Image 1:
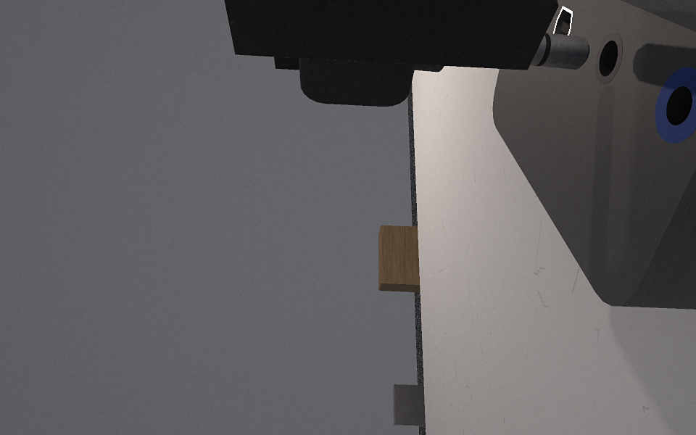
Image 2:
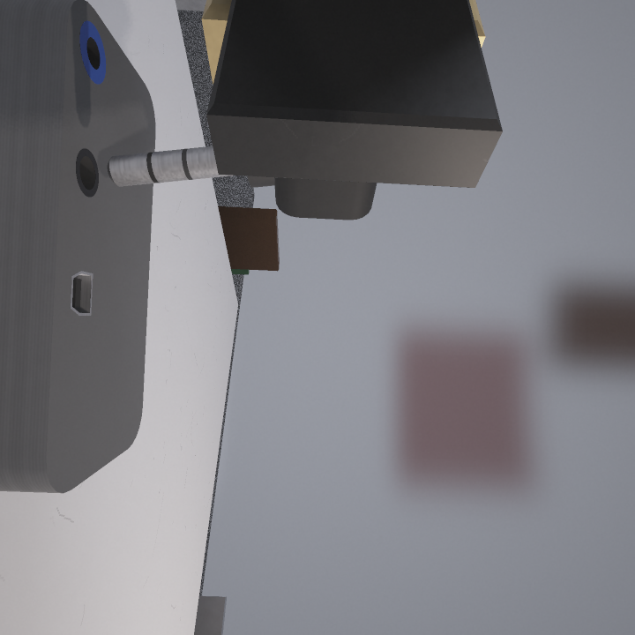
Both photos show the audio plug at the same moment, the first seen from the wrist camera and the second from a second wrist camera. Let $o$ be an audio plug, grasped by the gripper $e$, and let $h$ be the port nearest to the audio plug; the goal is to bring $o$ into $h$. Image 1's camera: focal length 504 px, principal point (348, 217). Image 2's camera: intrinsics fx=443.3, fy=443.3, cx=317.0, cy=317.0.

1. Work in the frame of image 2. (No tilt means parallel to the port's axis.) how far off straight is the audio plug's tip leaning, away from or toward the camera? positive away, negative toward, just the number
+2°
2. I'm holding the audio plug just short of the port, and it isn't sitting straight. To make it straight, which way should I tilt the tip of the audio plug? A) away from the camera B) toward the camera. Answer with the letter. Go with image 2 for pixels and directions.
B
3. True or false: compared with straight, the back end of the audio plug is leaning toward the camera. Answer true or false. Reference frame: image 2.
true
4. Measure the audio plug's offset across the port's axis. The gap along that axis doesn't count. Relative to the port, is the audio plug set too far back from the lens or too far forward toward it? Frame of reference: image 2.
Too far forward toward the lens, 1 mm.
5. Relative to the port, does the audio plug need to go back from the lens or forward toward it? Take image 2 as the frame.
Back from the lens, 1 mm.
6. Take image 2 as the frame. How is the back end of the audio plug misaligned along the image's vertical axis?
Tilted up
